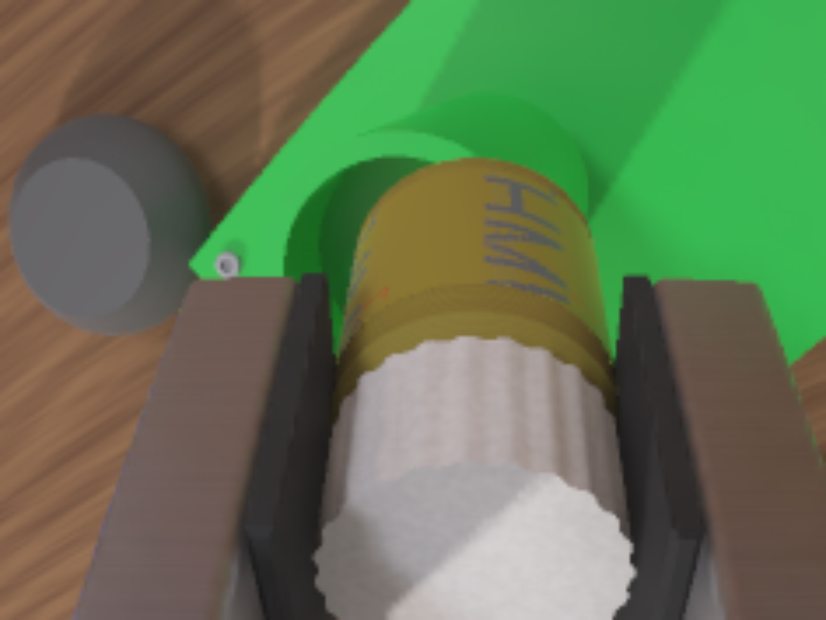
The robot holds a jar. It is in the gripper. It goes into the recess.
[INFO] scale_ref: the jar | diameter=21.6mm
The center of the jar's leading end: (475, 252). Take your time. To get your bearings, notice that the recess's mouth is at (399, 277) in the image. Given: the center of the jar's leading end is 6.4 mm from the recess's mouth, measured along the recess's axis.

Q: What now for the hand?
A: Swing the jar's back end 10° left and 18° up in the image, pivoting on its leading end. Move the jar 9 mm left and 4 mm down in the image. Then push it straight in.
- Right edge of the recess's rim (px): (521, 282)
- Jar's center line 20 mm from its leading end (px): (475, 388)
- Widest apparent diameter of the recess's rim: 243 px
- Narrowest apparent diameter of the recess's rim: 228 px
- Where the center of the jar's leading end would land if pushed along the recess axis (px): (487, 238)
